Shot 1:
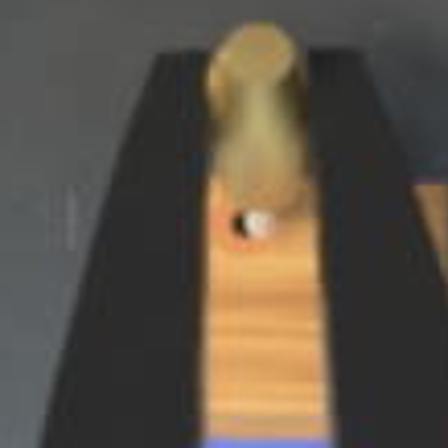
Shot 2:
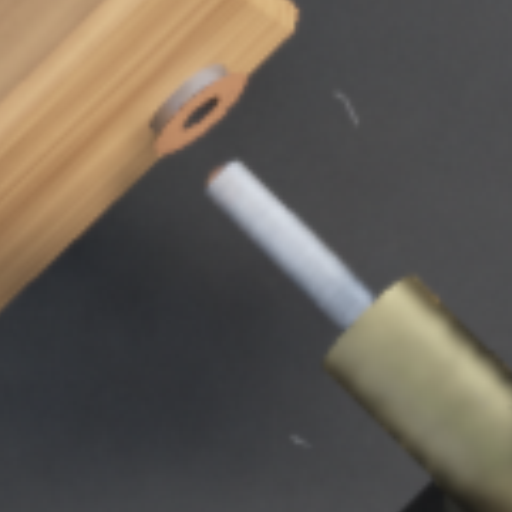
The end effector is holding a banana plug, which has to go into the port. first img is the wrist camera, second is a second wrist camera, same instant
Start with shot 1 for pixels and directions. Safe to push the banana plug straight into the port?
Not yet. Tilt the banana plug's tail end 4° right, pivoting on its tip. Move the banana plug 2.3 mm left and 2.0 mm to the far side. Then slide it straight in.

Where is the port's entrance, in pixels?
x=245, y=224

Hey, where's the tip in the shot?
x=261, y=225

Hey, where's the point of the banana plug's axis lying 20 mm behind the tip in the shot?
x=260, y=166

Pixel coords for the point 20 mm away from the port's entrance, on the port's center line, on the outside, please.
x=254, y=165

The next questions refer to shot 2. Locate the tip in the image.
x=218, y=173

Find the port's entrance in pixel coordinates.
x=200, y=112

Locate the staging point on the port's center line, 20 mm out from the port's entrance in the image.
x=352, y=286

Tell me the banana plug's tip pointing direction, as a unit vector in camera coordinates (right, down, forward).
[-0.69, -0.69, 0.20]

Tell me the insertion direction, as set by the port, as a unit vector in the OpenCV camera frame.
[-0.64, -0.75, 0.18]

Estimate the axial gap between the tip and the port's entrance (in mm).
5.6

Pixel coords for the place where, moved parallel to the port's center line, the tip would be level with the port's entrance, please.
x=176, y=125

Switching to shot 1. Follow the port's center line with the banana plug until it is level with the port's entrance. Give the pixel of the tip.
x=259, y=240

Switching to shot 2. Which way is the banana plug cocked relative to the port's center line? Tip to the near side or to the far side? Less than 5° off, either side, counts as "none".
none

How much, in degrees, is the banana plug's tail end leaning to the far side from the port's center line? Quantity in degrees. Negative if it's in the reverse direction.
-2
